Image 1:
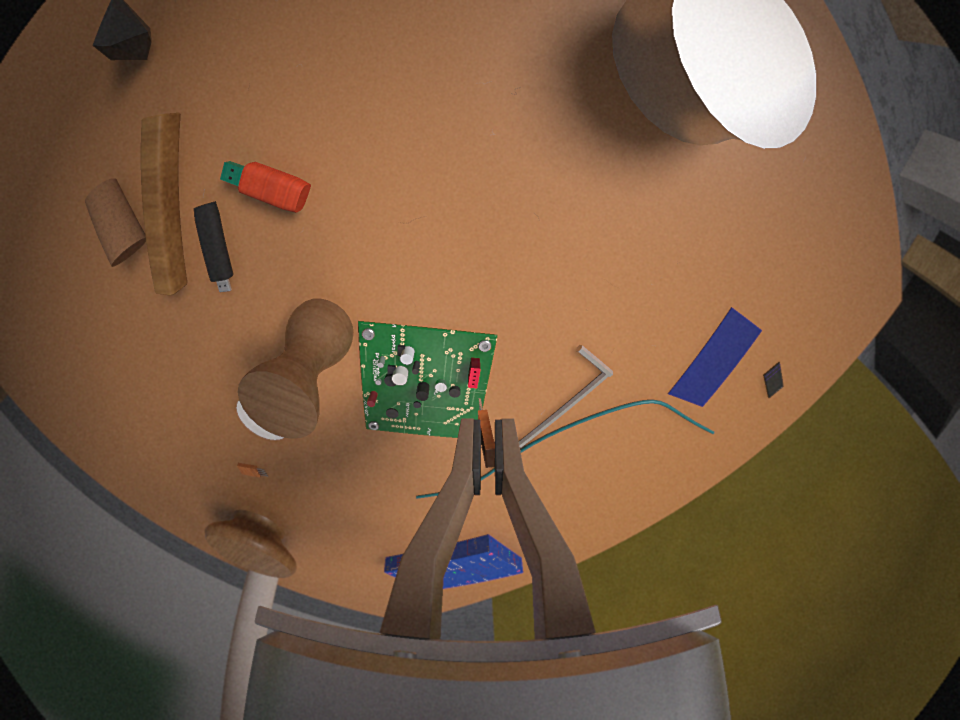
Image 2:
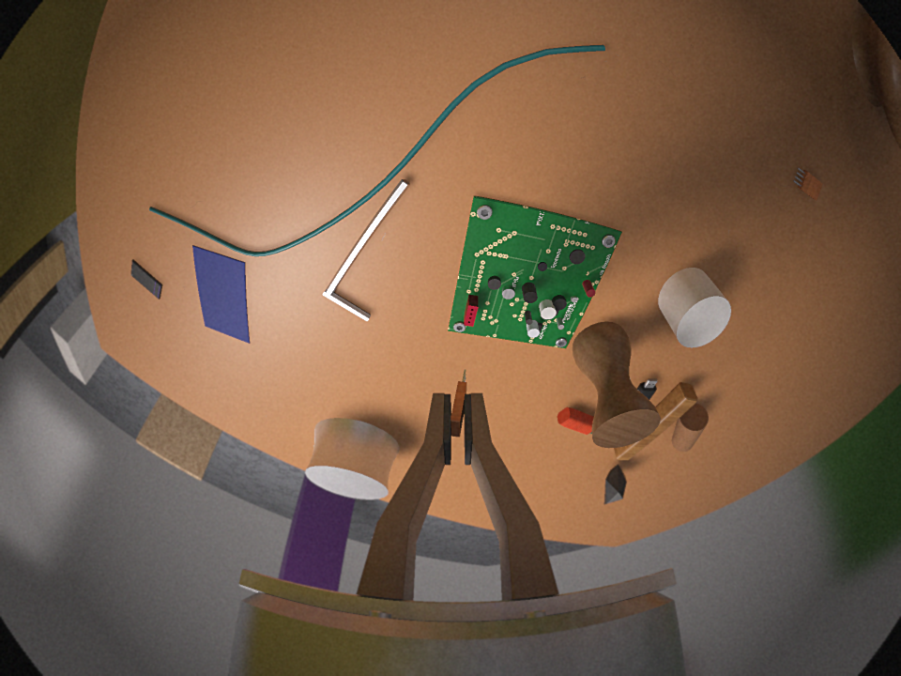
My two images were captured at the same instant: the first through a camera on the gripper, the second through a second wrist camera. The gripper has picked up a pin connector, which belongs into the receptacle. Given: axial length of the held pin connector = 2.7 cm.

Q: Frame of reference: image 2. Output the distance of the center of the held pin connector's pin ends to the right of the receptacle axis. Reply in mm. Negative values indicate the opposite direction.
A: -1.8
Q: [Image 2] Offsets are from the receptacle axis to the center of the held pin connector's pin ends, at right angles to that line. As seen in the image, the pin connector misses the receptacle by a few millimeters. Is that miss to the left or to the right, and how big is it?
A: To the left, 1.8 mm
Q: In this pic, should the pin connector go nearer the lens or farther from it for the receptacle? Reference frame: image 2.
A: Nearer
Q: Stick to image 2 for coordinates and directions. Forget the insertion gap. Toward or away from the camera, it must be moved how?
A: Toward the camera
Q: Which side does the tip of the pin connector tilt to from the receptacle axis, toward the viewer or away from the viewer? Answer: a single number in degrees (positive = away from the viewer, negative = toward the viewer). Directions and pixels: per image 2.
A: +1.6
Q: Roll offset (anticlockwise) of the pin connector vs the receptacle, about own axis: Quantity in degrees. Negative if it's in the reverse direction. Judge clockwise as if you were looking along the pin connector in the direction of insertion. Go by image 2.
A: +9.5
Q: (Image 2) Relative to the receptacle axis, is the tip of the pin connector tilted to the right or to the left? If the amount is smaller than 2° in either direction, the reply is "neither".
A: Right
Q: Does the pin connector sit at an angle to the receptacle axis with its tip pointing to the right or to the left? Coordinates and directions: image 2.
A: Right
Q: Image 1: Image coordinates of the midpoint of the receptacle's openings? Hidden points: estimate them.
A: (474, 378)
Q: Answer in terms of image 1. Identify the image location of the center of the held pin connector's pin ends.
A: (479, 405)
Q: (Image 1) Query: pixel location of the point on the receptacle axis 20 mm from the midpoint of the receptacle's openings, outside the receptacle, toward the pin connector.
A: (475, 406)
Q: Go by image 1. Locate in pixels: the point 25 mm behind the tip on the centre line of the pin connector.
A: (489, 454)
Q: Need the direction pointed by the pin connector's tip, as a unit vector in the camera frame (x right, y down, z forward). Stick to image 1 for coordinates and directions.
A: [-0.14, -0.60, 0.79]
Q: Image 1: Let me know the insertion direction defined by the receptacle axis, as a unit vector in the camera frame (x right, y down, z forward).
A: [-0.04, -0.58, 0.81]
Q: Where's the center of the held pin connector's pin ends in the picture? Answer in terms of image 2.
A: (464, 376)
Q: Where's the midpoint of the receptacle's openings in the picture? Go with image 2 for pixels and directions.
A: (470, 316)
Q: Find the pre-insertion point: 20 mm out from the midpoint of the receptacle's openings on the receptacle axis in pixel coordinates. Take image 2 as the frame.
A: (470, 346)
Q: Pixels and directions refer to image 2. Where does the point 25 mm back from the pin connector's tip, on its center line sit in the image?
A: (455, 425)
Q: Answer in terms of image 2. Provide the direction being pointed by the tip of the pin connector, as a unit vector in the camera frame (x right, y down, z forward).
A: [0.16, -0.66, 0.73]
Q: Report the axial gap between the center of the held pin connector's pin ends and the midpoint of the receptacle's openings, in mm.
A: 28.9 mm
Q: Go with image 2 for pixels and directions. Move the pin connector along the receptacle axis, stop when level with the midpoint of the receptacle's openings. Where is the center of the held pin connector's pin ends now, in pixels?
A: (466, 330)
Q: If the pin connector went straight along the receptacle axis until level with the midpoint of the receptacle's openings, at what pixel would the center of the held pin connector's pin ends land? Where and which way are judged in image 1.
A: (477, 363)
